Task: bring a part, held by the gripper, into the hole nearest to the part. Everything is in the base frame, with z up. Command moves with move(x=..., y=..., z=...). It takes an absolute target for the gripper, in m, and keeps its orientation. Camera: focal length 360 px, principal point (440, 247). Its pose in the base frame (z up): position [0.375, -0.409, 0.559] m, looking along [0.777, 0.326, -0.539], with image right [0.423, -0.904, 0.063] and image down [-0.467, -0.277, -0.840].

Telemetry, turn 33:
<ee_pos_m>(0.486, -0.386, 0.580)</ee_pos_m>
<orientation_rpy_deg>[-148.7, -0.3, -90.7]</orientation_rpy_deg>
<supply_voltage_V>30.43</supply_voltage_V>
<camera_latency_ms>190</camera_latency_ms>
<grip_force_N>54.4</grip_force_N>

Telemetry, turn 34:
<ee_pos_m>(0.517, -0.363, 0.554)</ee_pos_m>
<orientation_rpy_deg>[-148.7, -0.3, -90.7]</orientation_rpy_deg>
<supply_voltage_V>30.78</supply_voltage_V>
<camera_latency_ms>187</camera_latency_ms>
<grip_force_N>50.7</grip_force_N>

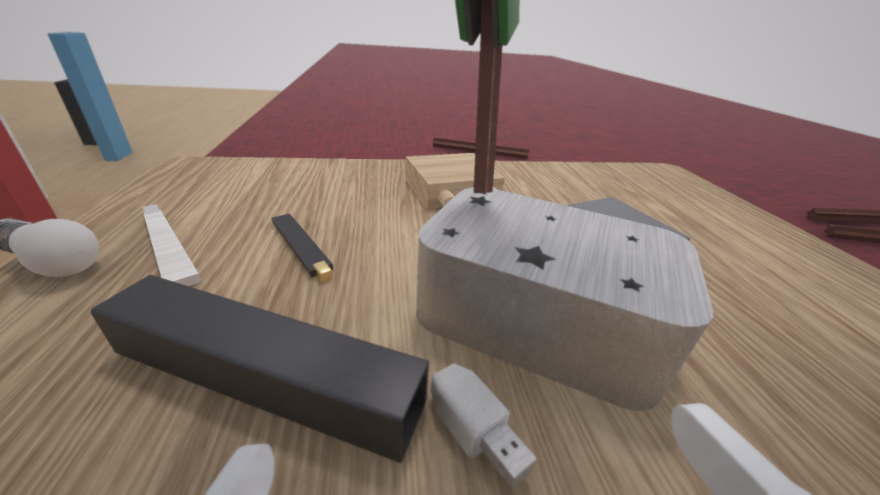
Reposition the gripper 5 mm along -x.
move(x=0.512, y=-0.363, z=0.554)
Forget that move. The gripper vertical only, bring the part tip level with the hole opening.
move(x=0.517, y=-0.363, z=0.550)
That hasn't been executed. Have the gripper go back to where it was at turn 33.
move(x=0.486, y=-0.386, z=0.580)
